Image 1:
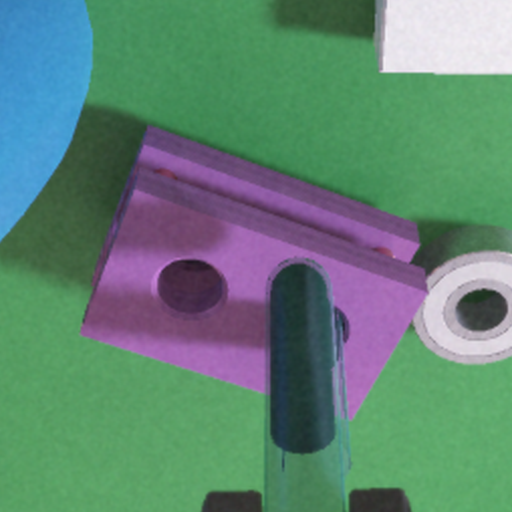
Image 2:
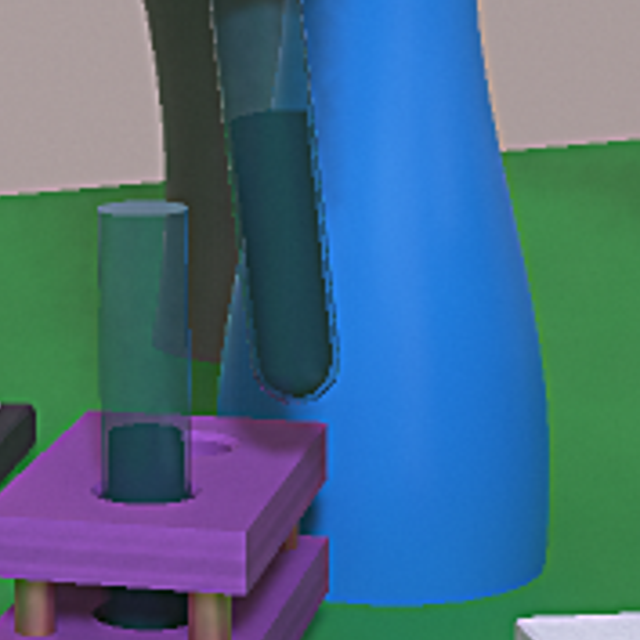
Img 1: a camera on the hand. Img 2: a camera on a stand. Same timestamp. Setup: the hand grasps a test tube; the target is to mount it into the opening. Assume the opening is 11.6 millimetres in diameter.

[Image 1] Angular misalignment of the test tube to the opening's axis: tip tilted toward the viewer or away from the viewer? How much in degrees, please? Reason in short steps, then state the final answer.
If it were straight, the test tube would be seen about 34° from end-on
It's seen about 40° from end-on
Its back end leans 40 - 34 = 6° away from the viewer, so its tip points toward the viewer
Answer: toward, 6°
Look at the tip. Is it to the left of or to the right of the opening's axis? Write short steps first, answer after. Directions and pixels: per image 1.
Tip at [298, 269], opening at [189, 289]
Gap along the axis ≈ 9.5 mm
Pushed straight in, it lands at [297, 238]
Its miss has a component of 105.1 px to the right
Scale that way ≈ 5.85 px/mm
Offset = 105.1 / 5.85 = 18.0 mm
Answer: right
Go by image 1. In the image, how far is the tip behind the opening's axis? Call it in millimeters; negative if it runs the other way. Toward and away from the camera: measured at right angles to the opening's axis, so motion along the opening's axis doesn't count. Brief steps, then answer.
Image 1: tip at [298, 269], opening at [189, 289]
Image 2: tip at [300, 401], opening at [188, 443]
Let g be the gap along the axis, d the offset away from image 1's camera, and s the offset to the right in image 1
s ≈ 18.0 mm
In image 1 it looks -5.2 mm out along the axis: 0.57 g + 0.82 d - 0.06 s = -5.2
In image 2 it looks 5.1 mm out along the axis: 0.97 g - 0.03 d - 0.24 s = 5.1
Solving: g = 9.4 mm, d = -11.5 mm
Answer: -11.5
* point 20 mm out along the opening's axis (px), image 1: [181, 361]
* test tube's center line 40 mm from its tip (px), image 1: [303, 458]
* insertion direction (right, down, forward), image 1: [0.00, -0.62, 0.79]
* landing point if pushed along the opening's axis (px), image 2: [300, 477]
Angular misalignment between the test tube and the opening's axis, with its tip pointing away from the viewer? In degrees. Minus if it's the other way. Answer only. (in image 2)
+2
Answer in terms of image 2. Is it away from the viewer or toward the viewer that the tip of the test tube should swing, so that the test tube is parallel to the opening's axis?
toward
